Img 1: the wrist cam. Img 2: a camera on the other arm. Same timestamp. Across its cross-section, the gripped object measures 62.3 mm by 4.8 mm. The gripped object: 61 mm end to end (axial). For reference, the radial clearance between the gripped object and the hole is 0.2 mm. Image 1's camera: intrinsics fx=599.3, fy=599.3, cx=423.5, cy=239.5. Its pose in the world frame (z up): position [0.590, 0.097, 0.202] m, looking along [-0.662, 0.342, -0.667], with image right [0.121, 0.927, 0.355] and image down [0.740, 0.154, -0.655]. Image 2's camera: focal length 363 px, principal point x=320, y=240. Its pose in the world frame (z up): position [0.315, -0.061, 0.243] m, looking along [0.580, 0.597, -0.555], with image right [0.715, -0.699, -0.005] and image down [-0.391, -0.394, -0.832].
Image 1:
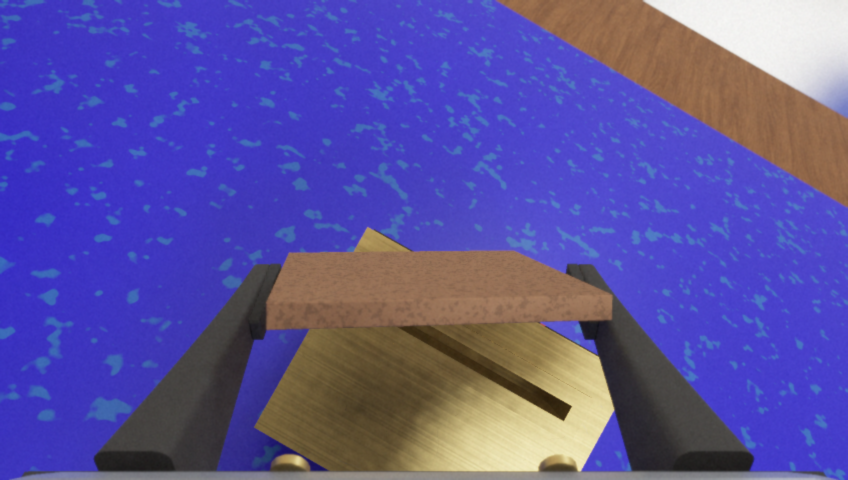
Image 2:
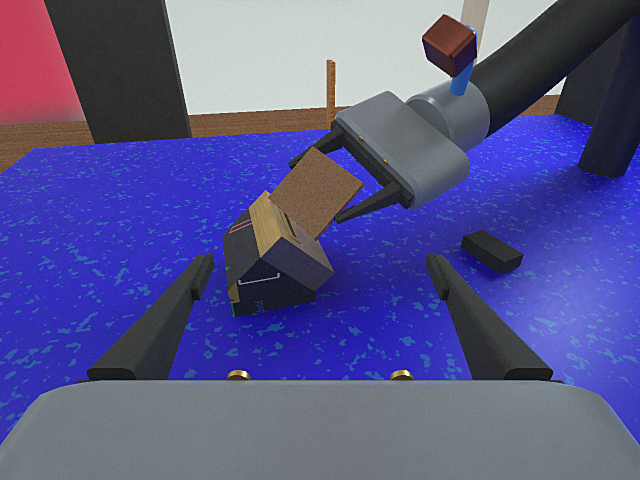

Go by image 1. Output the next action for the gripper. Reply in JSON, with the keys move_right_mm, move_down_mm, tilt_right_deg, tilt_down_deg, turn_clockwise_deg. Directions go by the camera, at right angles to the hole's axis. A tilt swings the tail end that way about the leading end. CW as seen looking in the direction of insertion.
{"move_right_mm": 20.3, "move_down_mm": 29.7, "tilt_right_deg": -9, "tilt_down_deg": -9, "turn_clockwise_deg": 29}

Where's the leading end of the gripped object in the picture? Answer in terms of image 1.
x=404, y=259

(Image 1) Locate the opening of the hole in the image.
x=474, y=361

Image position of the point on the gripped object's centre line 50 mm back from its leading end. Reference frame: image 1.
x=436, y=298

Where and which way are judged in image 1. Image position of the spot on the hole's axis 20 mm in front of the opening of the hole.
x=481, y=373

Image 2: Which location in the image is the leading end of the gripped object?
x=290, y=218

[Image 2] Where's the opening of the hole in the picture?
x=287, y=219

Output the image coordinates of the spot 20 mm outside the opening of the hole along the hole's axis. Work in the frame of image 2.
x=301, y=204

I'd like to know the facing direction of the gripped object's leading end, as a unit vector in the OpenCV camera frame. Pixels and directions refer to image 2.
[-0.66, 0.75, 0.01]

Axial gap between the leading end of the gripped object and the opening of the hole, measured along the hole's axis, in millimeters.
11.6 mm

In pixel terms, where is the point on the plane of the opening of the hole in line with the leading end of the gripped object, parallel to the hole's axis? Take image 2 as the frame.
x=281, y=227

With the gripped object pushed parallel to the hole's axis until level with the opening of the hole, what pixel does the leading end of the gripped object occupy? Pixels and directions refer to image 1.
x=405, y=259
